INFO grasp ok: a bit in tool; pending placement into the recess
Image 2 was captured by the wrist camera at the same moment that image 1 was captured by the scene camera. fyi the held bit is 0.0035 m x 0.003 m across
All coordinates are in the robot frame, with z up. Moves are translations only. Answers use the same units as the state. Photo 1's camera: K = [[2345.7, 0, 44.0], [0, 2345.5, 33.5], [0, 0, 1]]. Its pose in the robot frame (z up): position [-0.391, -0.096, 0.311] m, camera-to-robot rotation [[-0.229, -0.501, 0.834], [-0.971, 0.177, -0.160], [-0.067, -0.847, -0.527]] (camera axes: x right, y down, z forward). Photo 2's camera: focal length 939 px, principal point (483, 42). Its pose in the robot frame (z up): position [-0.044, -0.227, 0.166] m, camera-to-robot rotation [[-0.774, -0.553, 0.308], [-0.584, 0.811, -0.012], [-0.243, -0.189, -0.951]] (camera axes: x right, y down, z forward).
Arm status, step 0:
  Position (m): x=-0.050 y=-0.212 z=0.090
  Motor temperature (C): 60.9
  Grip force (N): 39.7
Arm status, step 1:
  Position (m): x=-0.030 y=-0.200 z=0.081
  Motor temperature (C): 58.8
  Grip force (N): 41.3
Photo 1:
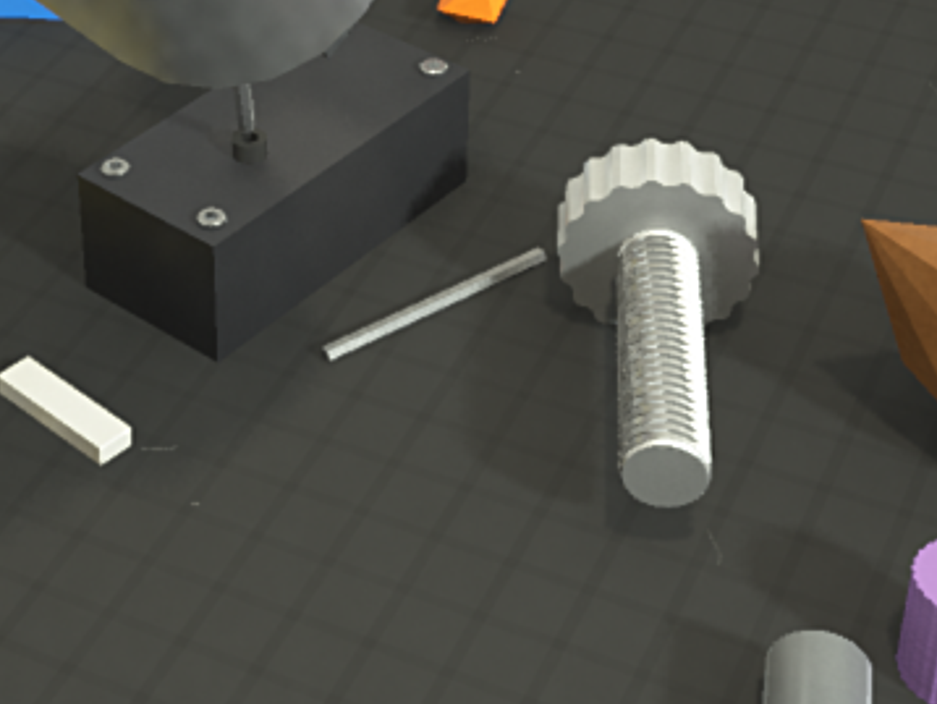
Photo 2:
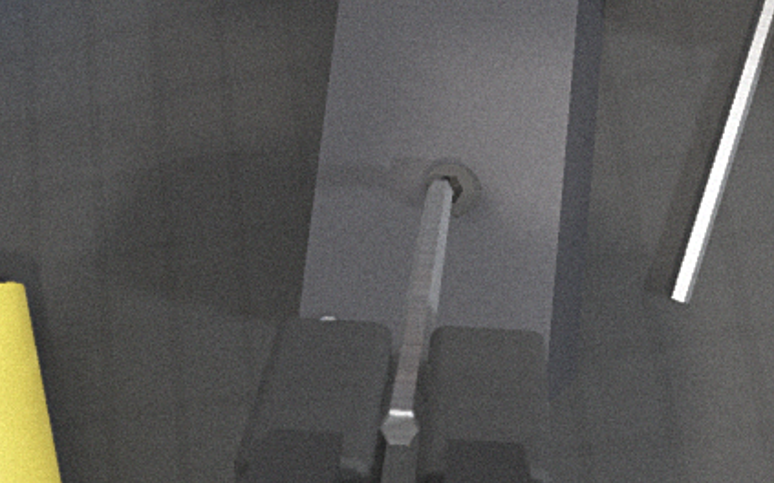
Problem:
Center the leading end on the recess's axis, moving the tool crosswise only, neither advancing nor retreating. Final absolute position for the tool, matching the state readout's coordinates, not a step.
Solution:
x=-0.030 y=-0.200 z=0.081
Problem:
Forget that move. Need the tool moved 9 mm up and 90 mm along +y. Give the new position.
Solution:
x=-0.030 y=-0.110 z=0.090
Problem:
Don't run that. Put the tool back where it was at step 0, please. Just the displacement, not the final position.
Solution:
x=-0.020 y=-0.012 z=0.009
